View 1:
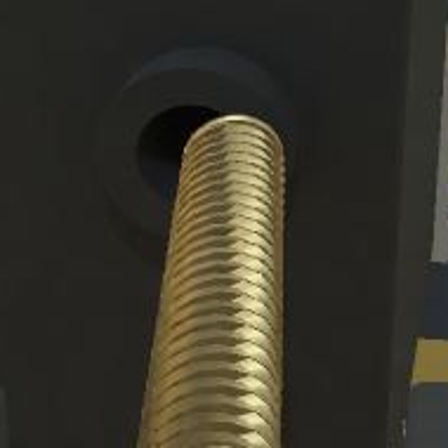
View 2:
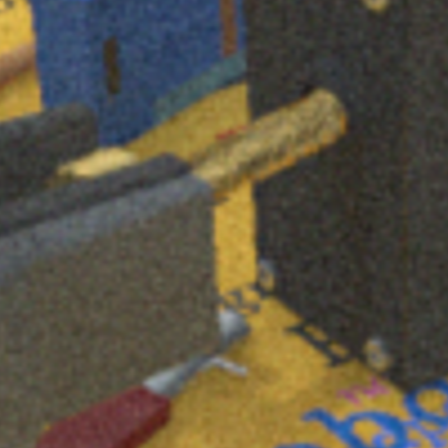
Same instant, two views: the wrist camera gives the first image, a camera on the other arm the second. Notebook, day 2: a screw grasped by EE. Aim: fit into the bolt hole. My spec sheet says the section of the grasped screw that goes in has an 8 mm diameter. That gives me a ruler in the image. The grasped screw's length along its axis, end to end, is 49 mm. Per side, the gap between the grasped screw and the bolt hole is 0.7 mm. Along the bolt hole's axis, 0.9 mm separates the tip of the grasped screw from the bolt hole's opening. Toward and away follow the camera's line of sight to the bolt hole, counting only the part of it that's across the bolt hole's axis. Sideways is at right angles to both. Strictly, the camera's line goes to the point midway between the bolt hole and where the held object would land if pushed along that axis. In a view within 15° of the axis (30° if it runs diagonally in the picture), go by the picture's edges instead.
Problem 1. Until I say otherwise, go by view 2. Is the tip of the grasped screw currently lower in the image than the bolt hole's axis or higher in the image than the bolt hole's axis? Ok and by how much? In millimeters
Lower, 1.0 mm
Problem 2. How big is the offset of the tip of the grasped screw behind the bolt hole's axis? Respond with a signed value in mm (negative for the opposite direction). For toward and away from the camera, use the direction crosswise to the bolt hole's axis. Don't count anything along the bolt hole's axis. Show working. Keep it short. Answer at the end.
View 2: tip at [327, 115], bolt hole at [318, 111]
View 1: tip at [233, 156], bolt hole at [193, 156]
Let g be the gap along the axis, d the offset away from view 2's camera, and s the offset downward in view 2
s ≈ 1.0 mm
In view 2 it looks -1.1 mm out along the axis: 0.84 g + 0.54 d = -1.1
In view 1 it looks 2.8 mm across the axis (right is positive): -0.59 d + 0.81 s = 2.8
Solving: g = 0.9 mm, d = -3.4 mm
Final answer: -3.4
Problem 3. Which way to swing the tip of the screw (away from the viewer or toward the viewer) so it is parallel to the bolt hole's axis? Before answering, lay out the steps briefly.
Tip at [327, 115]
20 mm back along its center line: [237, 160]
If it were straight, that would be at [218, 152]
The difference has a component of 11.9 px toward the viewer
At about 3.28 px/mm, that's 11.9 / 3.28 = 3.6 mm
Its back end leans asin(3.6 / 20) = 10° that way, so its tip points away from the viewer
Final answer: Toward
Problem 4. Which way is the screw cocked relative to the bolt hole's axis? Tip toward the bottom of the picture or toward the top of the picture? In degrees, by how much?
Up, 6 degrees
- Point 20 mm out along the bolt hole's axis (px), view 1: [103, 325]
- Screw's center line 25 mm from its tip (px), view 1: [215, 380]
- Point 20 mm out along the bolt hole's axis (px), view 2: [211, 147]
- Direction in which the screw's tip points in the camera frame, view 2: [0.73, -0.34, 0.59]
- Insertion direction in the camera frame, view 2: [0.86, -0.28, 0.43]
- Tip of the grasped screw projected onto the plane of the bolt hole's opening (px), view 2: [331, 113]
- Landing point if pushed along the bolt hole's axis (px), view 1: [236, 150]
